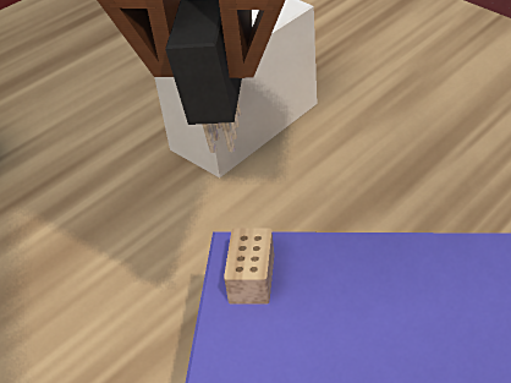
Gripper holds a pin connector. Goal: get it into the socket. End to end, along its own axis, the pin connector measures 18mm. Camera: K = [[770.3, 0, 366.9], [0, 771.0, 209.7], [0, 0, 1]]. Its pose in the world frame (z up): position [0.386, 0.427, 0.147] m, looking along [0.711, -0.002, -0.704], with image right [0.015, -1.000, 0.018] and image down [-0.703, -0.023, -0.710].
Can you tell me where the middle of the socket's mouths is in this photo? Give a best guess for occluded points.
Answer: (248, 252)
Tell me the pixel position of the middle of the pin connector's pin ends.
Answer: (225, 131)
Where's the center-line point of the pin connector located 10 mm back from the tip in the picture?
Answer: (210, 73)
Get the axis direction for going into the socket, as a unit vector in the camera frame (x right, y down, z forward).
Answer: [-0.02, 0.71, 0.70]
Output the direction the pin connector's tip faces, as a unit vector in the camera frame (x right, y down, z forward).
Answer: [0.07, 0.69, 0.72]
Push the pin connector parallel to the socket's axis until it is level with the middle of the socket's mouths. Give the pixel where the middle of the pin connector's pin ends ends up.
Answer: (249, 294)
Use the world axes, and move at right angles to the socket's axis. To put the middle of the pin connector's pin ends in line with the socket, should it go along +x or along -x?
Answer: +x
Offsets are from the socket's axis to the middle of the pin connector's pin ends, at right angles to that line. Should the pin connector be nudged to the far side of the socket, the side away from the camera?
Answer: Yes
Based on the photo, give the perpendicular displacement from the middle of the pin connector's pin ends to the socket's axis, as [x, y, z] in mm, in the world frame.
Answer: [9.6, 1.3, 0.0]
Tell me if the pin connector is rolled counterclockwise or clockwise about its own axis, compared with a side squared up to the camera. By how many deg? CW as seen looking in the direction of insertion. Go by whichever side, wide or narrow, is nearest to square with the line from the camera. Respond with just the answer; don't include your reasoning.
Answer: 16° clockwise
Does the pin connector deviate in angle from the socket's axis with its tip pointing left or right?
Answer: Right
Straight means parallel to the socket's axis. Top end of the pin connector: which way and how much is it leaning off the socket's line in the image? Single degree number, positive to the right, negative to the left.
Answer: -5°
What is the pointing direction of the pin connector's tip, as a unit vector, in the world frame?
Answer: [0.03, -0.08, -1.00]
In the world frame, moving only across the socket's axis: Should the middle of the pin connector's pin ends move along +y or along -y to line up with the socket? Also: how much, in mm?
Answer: 1.3 mm +y
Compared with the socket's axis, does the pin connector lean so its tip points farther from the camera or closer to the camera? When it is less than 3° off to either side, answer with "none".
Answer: none
